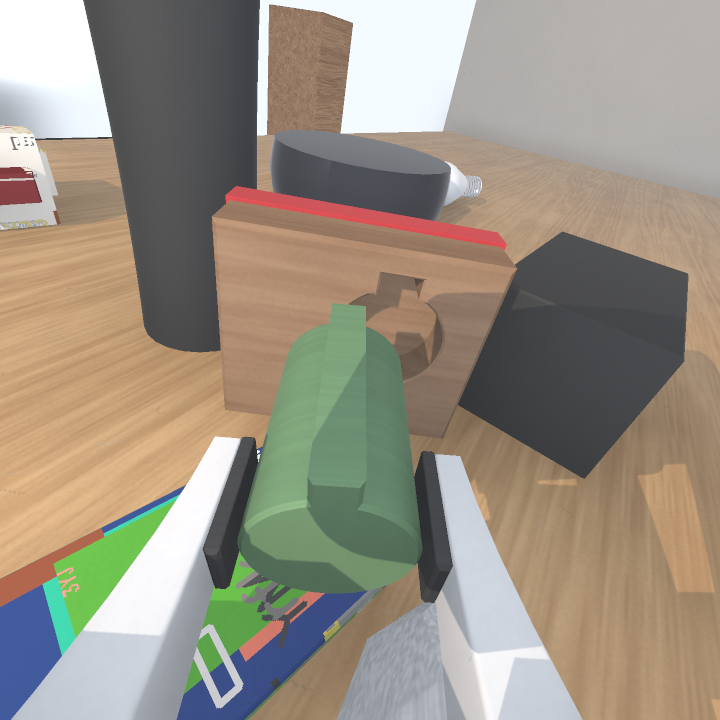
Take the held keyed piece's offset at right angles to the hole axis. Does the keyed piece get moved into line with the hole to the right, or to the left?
right

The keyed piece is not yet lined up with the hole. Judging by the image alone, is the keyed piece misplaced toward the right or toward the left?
Toward the left

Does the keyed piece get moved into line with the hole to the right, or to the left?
right

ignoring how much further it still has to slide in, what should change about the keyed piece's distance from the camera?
make it farther

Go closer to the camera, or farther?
Farther.

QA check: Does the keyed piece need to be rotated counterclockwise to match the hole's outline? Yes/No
No

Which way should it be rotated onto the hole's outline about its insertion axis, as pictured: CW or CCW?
CW

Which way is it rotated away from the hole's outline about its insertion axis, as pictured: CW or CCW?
CCW
